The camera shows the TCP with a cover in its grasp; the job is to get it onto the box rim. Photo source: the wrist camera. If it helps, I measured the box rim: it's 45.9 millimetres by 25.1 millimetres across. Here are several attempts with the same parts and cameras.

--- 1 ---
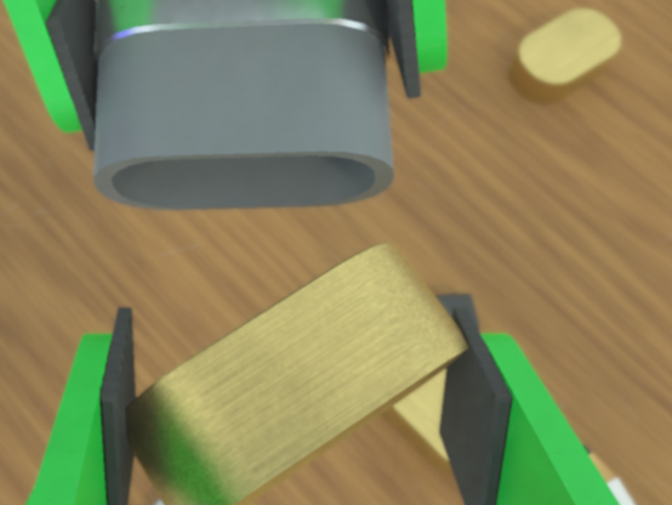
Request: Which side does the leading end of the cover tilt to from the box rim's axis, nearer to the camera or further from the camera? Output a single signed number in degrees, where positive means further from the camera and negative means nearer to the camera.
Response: 2
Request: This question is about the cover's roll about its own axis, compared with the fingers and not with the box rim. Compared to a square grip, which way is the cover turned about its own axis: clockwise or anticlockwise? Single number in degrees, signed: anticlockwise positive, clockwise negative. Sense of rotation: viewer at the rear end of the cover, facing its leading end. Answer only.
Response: 1
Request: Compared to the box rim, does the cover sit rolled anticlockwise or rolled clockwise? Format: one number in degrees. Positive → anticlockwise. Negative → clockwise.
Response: -4
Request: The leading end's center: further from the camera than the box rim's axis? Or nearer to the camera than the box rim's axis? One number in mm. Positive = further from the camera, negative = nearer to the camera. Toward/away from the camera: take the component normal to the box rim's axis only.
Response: 6.1
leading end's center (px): (259, 335)
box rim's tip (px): (242, 183)
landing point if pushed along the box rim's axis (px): (256, 196)
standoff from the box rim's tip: 22.5 mm

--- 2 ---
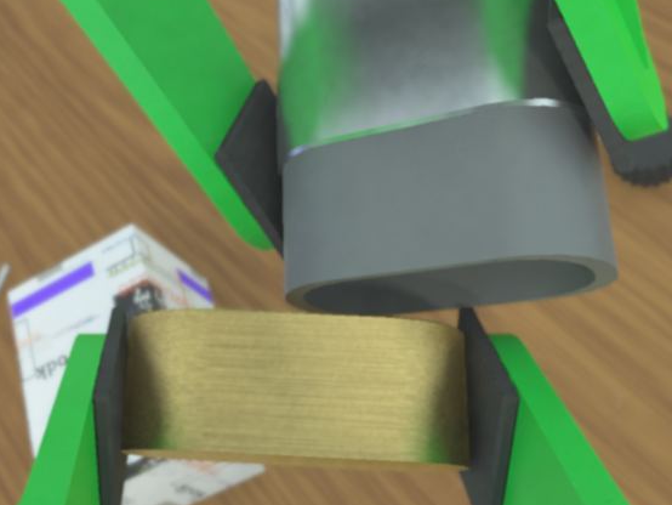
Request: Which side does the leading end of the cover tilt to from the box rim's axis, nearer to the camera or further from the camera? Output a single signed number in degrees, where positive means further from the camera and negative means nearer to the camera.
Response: -1
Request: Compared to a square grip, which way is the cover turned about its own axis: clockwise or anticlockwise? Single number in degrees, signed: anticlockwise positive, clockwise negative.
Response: 0
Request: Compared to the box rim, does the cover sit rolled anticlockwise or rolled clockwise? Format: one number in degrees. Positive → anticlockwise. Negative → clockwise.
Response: -30
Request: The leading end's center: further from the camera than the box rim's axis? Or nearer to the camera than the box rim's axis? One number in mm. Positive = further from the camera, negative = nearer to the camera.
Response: 7.7
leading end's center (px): (293, 331)
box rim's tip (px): (441, 290)
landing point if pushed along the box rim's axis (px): (293, 306)
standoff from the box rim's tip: 3.9 mm

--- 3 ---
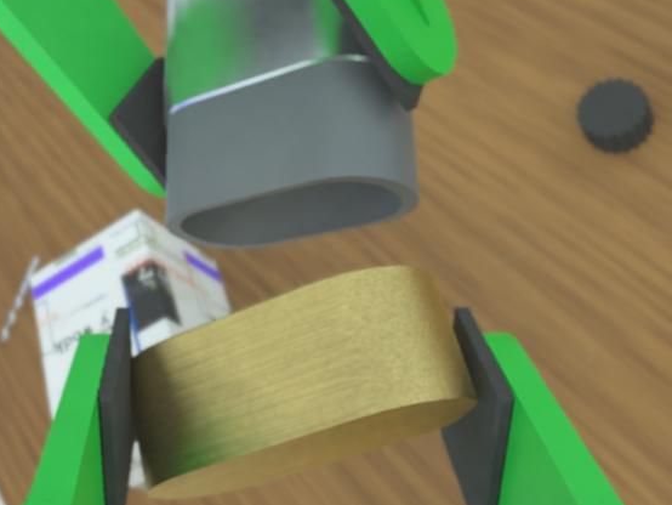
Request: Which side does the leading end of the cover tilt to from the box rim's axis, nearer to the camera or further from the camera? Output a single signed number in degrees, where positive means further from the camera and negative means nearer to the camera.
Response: 5
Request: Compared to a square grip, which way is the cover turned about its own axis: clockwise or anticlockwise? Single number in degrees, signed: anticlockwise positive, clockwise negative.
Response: 27
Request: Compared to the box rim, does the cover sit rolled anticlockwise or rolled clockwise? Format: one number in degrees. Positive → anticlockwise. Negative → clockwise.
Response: -9
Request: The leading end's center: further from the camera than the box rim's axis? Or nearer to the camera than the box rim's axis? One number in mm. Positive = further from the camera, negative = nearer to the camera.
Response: -11.5
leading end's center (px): (276, 329)
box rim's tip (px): (287, 216)
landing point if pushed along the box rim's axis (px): (273, 193)
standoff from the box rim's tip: 22.2 mm

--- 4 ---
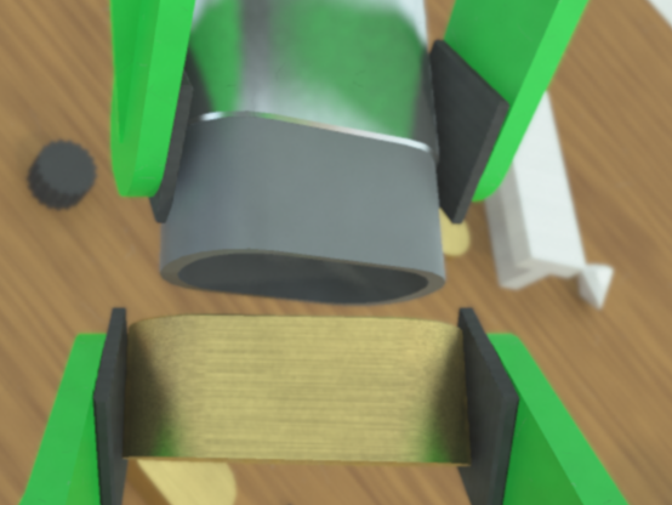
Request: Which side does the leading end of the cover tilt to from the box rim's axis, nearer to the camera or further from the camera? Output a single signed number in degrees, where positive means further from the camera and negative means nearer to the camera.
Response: -3
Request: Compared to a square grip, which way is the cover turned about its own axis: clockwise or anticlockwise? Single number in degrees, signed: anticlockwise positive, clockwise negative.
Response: 0
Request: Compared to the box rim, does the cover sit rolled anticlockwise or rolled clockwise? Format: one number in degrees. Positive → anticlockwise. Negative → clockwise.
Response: 23
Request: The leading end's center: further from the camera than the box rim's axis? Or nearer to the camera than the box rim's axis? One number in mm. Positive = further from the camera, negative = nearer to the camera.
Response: -0.8
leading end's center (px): (292, 332)
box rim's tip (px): (304, 280)
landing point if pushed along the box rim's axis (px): (290, 279)
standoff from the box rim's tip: 8.2 mm

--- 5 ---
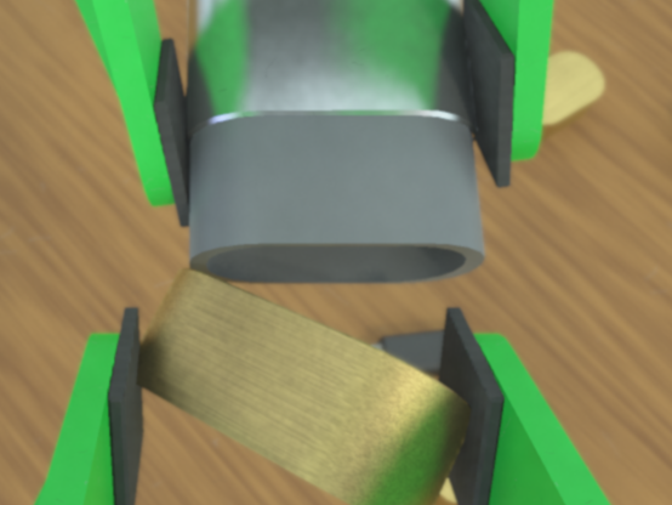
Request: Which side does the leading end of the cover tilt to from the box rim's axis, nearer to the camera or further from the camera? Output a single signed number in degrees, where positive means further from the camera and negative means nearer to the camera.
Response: -2
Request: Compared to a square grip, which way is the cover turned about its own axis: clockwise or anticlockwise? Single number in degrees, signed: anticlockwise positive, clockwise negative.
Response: 30
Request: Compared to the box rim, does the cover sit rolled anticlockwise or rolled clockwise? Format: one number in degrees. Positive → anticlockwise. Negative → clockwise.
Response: 28
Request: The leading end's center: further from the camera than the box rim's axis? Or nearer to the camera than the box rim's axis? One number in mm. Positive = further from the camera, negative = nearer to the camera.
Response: -2.4
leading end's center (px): (318, 337)
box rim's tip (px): (334, 265)
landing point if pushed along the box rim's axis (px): (315, 262)
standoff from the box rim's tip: 11.8 mm

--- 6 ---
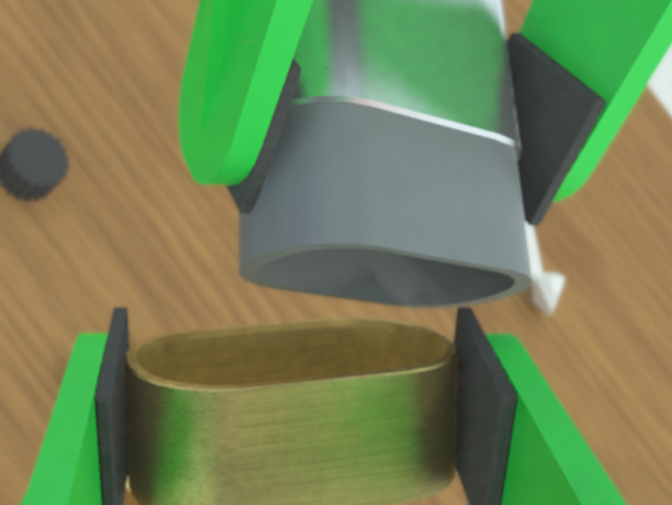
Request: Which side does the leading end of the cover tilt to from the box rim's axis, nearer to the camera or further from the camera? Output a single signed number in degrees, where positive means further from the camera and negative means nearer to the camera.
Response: -28
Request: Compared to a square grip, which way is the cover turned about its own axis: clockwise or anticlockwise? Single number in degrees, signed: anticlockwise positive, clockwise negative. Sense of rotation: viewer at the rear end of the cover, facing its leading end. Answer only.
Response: -15
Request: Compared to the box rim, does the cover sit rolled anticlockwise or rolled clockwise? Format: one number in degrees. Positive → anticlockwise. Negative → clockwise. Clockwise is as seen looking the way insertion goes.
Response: 14
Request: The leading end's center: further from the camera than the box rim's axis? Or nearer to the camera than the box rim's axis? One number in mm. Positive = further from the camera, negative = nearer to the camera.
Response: 3.5
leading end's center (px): (291, 348)
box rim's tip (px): (388, 280)
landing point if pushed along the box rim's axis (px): (290, 289)
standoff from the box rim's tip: 9.0 mm

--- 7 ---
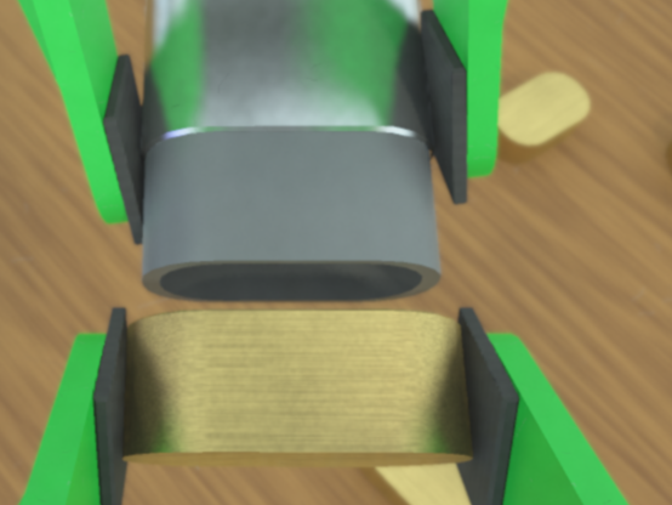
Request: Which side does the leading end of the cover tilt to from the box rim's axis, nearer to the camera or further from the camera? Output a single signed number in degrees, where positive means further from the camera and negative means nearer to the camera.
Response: 0
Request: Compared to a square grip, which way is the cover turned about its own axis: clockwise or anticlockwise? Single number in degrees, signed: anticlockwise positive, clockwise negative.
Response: 0
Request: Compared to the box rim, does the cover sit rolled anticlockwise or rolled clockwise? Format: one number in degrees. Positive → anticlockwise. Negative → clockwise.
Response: 0
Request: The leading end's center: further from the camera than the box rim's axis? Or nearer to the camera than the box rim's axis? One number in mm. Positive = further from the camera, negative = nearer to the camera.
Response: 0.0
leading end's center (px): (291, 330)
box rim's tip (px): (289, 283)
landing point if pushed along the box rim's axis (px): (289, 283)
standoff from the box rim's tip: 7.4 mm
